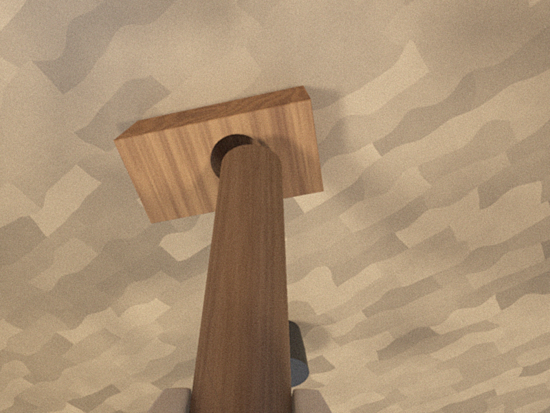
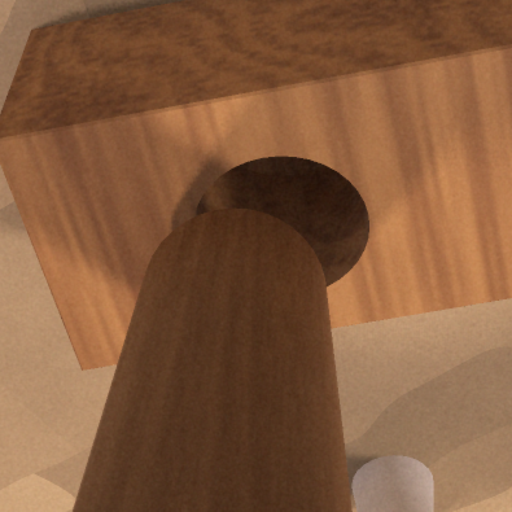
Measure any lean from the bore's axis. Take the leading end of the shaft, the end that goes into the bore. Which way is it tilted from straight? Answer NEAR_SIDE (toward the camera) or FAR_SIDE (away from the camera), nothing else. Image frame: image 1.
NEAR_SIDE

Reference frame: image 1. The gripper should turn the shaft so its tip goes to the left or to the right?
So the tip goes to the right.

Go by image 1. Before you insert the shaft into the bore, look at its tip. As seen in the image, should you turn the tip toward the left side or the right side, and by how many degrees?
The right side, 3 degrees

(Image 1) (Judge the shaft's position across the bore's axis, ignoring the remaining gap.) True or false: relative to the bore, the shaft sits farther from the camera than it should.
False

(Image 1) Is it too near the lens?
Yes

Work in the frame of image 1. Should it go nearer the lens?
No

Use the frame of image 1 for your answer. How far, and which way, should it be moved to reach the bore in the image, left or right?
6 mm left
